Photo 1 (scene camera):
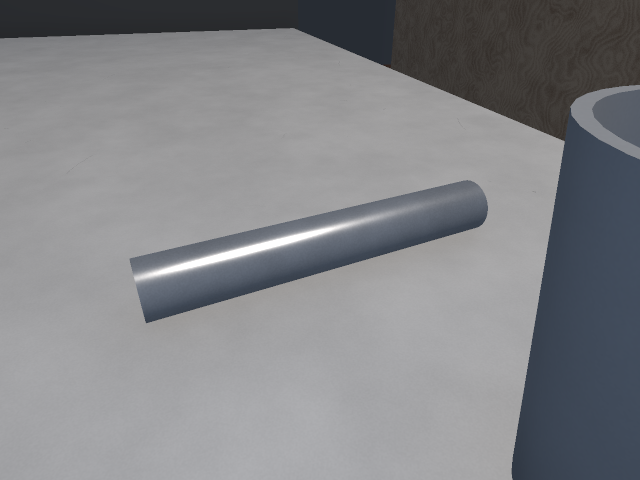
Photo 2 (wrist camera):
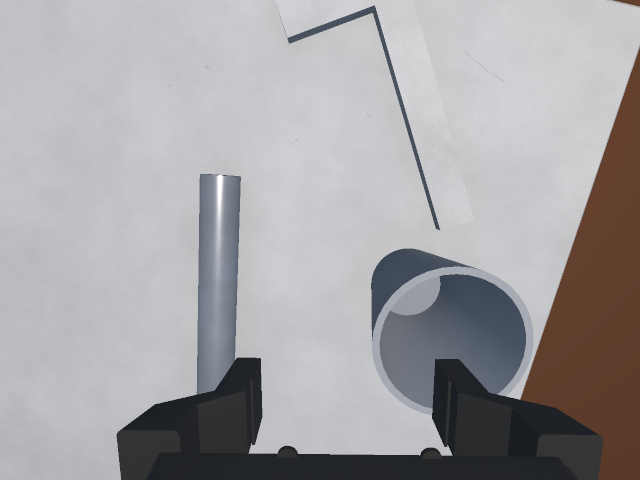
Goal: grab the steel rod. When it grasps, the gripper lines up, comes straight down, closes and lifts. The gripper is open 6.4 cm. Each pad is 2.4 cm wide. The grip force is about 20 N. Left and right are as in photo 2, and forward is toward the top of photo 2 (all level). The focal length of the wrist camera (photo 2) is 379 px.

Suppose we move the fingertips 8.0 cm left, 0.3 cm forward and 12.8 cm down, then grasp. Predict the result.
It's held firmly, and lifts cleanly.

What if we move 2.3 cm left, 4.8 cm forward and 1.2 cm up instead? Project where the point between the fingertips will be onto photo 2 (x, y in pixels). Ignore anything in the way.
[279, 272]

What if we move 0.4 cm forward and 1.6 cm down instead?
[345, 357]
